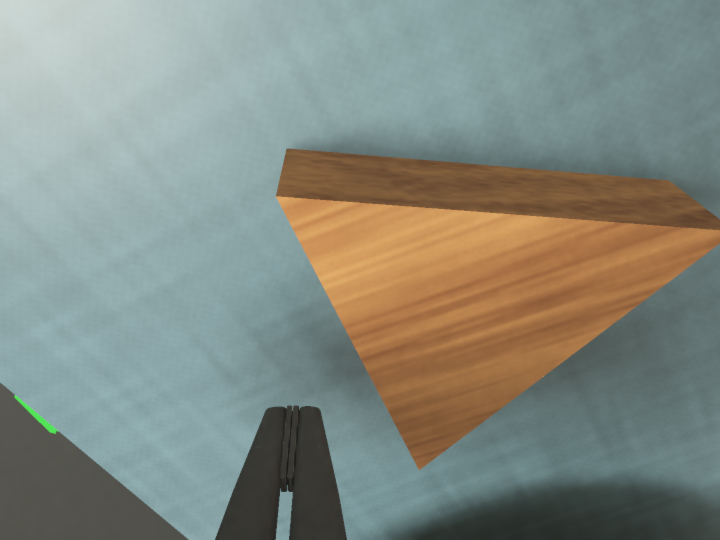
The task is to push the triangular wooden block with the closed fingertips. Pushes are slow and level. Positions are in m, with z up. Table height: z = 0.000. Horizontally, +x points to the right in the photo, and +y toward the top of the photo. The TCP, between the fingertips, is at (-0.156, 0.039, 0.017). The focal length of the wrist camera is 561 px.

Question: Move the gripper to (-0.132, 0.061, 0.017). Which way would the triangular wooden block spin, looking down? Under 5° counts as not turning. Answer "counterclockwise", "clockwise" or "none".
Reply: none
